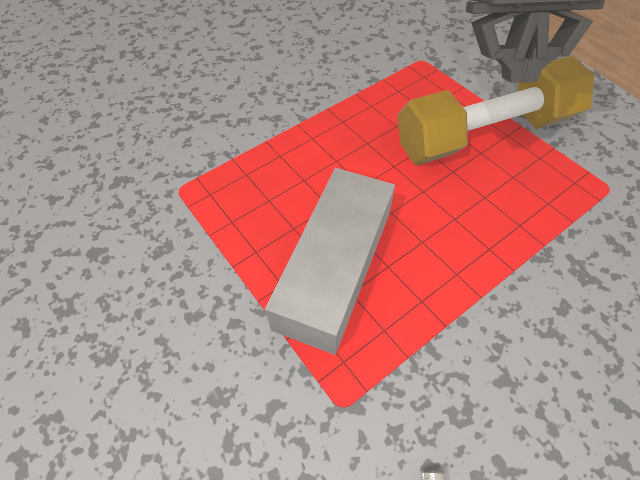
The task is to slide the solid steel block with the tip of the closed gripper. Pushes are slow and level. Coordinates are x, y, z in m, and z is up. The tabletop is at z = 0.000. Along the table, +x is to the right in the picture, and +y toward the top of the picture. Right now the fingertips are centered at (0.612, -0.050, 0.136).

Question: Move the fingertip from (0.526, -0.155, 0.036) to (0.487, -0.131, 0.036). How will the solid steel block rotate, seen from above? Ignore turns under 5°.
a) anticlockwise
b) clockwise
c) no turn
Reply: c
